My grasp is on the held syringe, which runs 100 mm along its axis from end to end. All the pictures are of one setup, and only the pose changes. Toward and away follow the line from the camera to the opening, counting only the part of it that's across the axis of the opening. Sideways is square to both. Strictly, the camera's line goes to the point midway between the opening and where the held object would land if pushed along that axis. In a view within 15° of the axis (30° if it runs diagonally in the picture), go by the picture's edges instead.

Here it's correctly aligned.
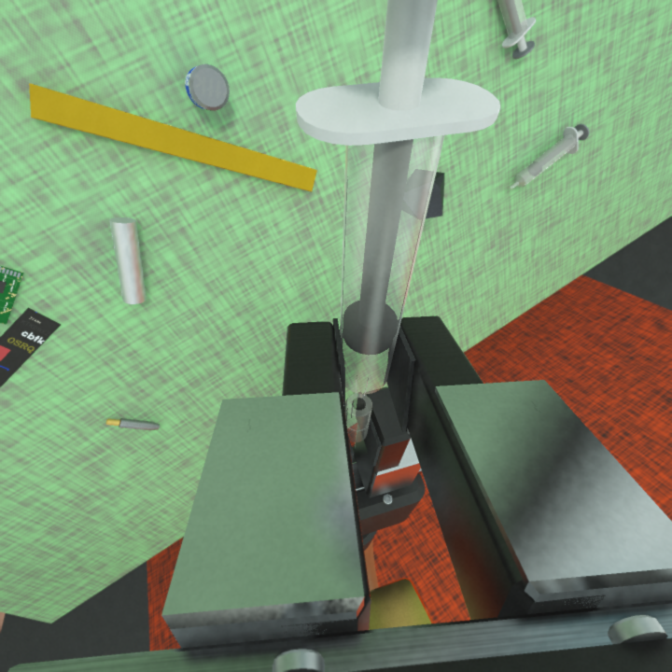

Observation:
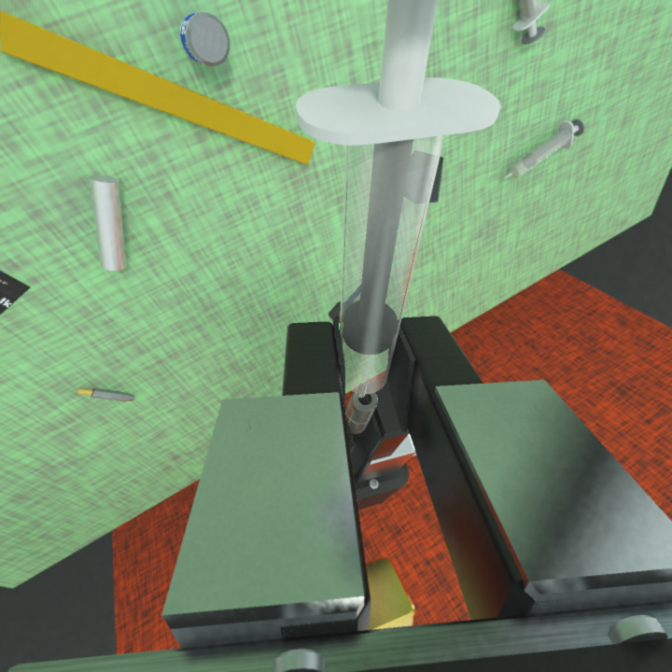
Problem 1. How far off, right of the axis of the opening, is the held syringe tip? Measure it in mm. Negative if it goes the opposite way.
-2
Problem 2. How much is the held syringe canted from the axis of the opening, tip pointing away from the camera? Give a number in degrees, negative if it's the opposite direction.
-2

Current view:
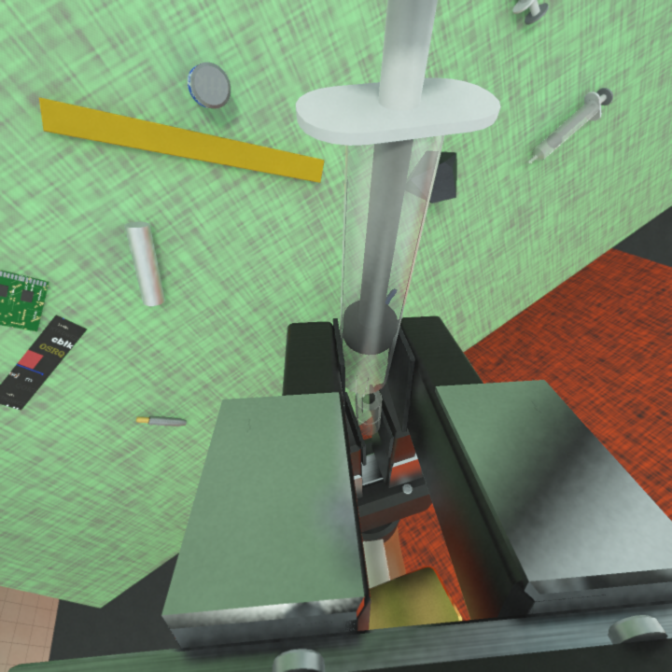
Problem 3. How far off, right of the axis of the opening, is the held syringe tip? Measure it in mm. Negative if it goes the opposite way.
-3
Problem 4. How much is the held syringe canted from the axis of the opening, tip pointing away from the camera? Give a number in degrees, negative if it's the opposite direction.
-2

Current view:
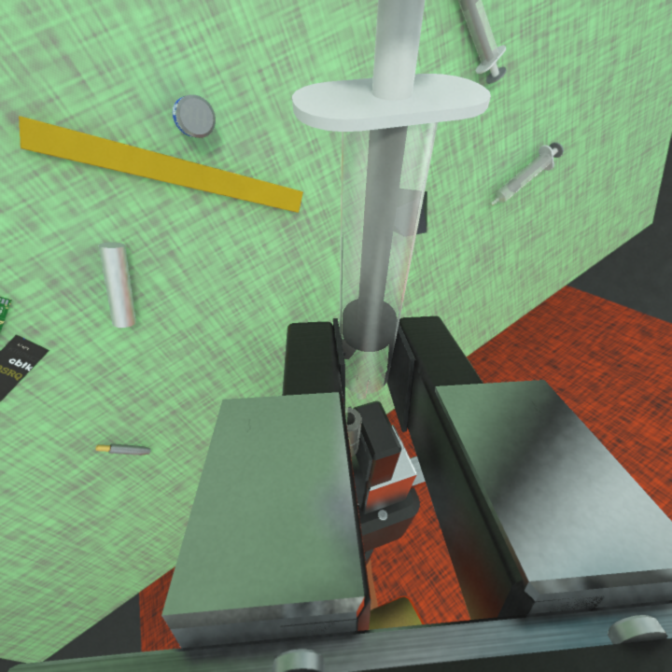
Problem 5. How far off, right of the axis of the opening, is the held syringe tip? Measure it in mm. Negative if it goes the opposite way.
4
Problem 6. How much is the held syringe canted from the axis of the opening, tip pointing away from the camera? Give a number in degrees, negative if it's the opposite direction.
0

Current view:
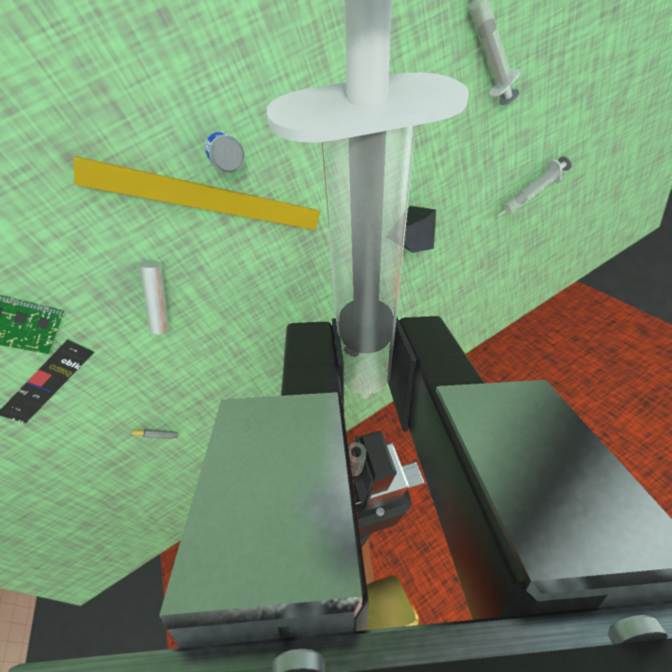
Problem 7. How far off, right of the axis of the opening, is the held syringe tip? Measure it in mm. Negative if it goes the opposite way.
0
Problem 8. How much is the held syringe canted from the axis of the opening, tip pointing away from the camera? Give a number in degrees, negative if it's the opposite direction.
-3

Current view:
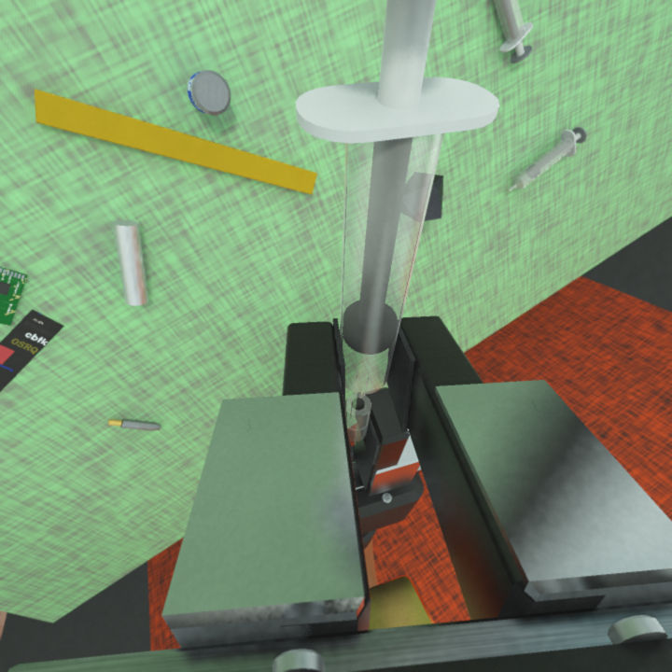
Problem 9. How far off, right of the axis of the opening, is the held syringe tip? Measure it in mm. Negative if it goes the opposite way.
0
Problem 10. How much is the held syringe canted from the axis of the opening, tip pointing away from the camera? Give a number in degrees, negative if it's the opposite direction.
0

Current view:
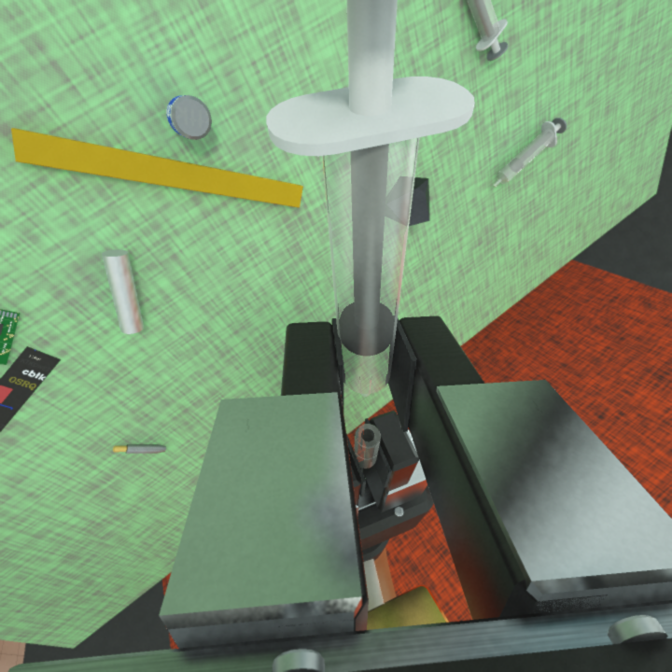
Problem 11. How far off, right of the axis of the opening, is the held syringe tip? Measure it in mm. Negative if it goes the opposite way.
-2
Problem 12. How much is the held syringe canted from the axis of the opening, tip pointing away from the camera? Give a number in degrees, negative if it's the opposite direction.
0

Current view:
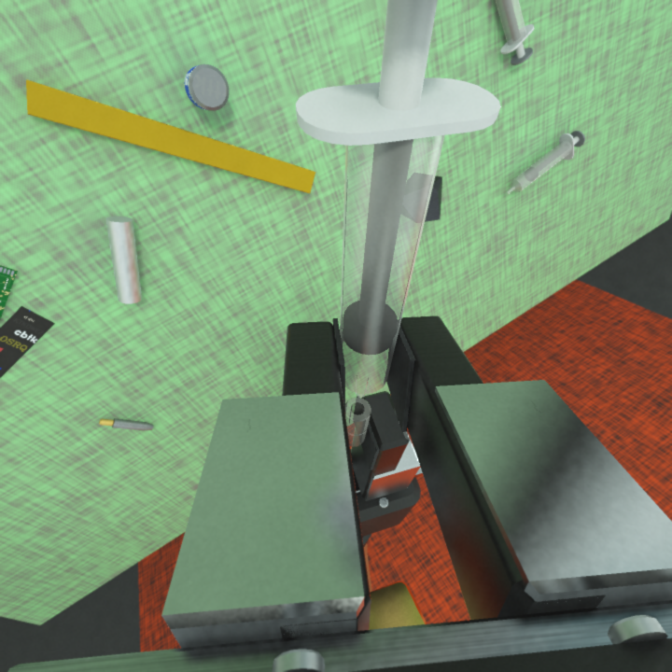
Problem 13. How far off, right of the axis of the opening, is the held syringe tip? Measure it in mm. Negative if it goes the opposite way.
0
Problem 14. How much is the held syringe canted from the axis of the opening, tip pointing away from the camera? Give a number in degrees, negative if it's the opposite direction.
0
